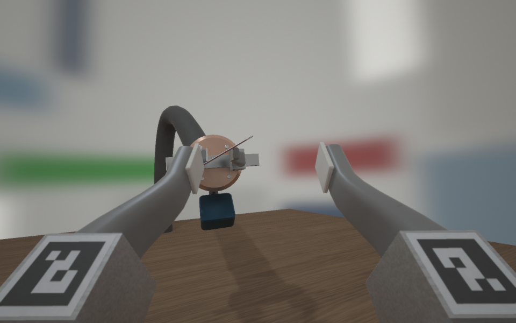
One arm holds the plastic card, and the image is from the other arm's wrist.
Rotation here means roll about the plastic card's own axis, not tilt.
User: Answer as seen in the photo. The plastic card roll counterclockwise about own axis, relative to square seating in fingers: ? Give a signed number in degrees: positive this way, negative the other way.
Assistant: 28
